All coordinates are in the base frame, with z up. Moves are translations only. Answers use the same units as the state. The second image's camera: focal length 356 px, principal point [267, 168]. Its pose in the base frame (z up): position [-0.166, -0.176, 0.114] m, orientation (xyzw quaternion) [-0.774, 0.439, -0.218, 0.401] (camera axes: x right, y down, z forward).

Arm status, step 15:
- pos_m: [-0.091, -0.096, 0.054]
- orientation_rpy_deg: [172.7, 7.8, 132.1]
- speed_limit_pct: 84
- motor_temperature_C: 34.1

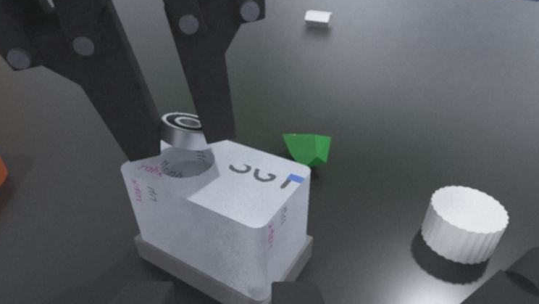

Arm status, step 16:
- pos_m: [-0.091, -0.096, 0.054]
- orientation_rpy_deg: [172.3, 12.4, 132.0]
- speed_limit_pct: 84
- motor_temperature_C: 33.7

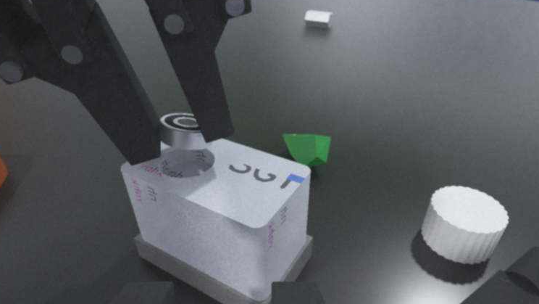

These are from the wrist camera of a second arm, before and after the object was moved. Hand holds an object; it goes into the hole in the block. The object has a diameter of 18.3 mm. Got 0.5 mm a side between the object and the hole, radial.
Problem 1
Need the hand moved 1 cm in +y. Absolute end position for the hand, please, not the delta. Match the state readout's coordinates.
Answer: [-0.091, -0.086, 0.054]

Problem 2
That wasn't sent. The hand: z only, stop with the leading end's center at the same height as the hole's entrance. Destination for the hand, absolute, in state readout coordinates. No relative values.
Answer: [-0.091, -0.096, 0.048]
